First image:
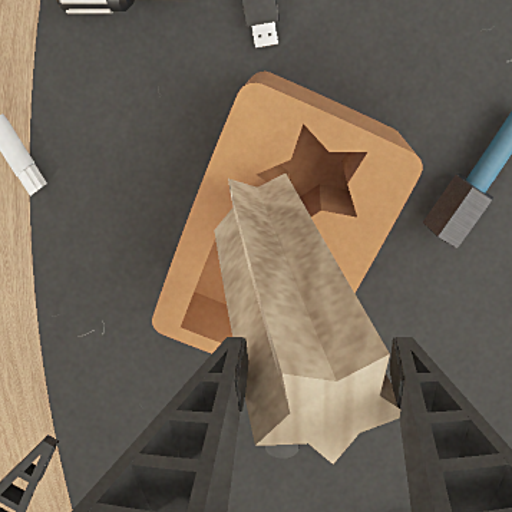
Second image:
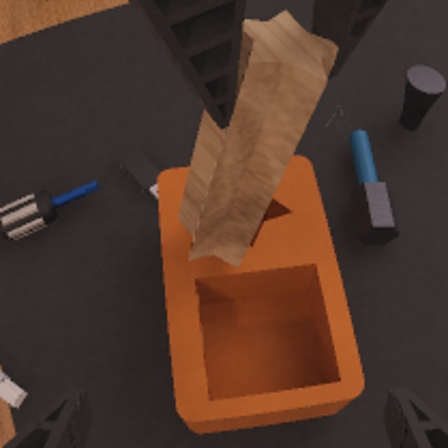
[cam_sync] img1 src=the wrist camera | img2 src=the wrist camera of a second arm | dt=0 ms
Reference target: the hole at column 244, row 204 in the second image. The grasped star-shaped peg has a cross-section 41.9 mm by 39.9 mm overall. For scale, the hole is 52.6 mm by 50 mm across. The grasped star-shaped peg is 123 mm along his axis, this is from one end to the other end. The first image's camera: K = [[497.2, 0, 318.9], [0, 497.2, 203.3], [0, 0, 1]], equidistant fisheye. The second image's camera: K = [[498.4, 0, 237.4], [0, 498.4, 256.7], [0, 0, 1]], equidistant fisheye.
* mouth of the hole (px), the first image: (315, 180)
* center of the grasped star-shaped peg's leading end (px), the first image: (258, 212)
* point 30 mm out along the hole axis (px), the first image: (317, 203)
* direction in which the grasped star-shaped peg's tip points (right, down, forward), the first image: [-0.26, -0.40, 0.88]
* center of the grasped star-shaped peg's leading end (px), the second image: (215, 235)
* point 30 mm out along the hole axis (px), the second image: (245, 173)
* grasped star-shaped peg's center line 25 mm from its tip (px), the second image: (225, 207)
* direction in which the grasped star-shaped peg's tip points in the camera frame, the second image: [-0.23, 0.50, 0.84]
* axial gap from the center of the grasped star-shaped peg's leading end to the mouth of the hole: 8.2 mm
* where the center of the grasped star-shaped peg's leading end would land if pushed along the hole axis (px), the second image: (216, 242)
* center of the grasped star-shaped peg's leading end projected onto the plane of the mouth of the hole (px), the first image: (260, 205)

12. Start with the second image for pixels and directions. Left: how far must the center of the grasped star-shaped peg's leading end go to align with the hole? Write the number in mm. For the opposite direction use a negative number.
-15.9

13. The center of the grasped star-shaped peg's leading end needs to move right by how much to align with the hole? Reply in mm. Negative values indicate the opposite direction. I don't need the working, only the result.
15.9

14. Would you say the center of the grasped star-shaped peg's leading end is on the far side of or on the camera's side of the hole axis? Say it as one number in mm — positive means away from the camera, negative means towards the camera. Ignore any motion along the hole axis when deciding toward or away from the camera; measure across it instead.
-24.0

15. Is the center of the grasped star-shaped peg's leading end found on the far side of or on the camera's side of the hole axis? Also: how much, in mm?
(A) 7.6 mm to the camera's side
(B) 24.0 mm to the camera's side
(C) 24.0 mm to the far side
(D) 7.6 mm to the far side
B

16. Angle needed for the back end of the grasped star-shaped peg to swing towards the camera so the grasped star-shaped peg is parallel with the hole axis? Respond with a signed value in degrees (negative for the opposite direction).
4

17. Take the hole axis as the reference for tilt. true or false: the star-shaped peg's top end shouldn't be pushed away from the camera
true

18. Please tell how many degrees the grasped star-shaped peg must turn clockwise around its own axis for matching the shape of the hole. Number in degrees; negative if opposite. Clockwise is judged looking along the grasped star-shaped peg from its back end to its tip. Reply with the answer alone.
25

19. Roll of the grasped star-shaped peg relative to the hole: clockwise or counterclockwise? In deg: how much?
25 deg counterclockwise
